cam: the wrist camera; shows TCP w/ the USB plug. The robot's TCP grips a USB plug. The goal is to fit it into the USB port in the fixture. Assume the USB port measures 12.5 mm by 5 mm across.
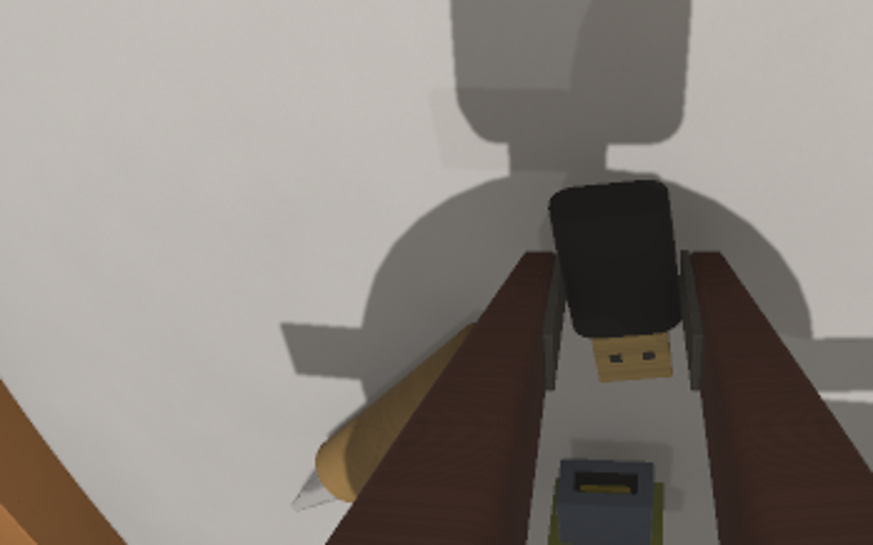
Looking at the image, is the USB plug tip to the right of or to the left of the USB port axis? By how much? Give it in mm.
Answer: right, 5 mm
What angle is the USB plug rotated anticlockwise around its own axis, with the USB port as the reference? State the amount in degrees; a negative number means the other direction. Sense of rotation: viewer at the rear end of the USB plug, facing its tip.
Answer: 3
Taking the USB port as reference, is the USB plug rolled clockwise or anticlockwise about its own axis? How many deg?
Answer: anticlockwise, 3 deg
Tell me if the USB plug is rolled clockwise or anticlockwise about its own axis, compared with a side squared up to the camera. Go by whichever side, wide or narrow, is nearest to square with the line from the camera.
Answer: clockwise
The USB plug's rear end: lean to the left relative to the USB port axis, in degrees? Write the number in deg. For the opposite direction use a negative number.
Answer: 7
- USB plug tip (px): (636, 370)
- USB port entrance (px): (605, 482)
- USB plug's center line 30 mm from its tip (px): (612, 228)
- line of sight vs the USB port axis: 34 deg
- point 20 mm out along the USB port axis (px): (604, 419)
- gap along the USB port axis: 33 mm
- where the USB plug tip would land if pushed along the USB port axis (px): (633, 484)
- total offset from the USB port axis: 5 mm
